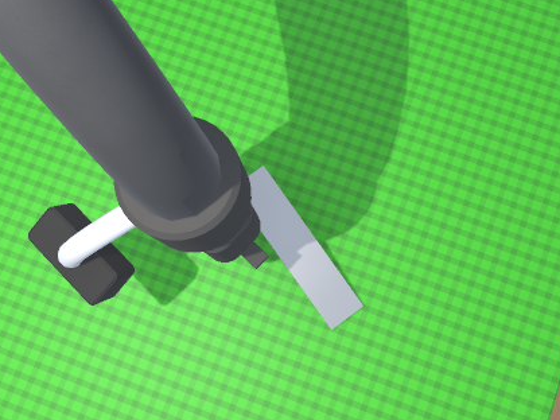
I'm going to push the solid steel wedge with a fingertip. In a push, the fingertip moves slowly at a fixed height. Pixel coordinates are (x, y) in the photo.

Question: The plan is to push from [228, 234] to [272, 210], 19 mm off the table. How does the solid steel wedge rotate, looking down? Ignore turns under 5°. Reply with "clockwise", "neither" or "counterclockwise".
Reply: clockwise
